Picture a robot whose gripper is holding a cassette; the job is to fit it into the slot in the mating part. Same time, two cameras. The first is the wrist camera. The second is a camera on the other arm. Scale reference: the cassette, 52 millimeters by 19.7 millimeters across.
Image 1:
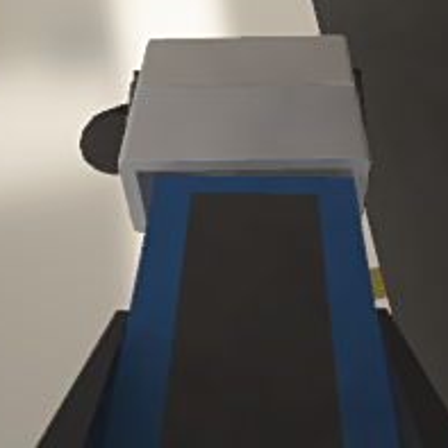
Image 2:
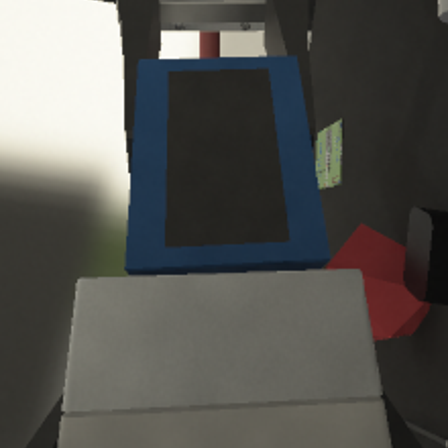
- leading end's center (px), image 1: (254, 199)
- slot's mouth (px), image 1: (245, 197)
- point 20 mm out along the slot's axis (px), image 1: (244, 277)
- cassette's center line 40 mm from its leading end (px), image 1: (252, 383)
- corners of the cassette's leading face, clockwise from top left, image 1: (158, 175), (351, 177), (346, 221), (163, 219)
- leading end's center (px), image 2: (227, 273)
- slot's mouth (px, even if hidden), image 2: (219, 280)
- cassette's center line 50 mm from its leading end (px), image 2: (219, 103)
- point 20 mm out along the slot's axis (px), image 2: (216, 200)
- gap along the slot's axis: 1.8 mm
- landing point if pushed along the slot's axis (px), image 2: (227, 280)
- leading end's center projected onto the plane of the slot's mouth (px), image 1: (254, 192)

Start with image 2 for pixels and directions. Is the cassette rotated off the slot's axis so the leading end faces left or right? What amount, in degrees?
right, 1 degree

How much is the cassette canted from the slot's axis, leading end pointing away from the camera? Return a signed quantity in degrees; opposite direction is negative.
-3

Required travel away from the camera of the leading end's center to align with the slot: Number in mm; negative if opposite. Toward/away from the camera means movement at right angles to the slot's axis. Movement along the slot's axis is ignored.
-2.5

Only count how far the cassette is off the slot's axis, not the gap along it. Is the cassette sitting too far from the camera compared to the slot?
Yes

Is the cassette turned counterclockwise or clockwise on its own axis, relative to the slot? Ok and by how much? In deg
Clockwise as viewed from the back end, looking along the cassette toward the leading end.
clockwise, 1 degree

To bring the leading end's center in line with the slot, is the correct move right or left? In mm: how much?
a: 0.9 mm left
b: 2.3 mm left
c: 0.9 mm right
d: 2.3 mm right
b

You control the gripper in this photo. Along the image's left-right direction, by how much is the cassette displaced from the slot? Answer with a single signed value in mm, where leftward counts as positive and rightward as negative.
-2.3 mm

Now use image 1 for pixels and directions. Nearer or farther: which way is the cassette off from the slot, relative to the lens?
Nearer

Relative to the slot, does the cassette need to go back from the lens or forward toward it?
Back from the lens, 2.4 mm.
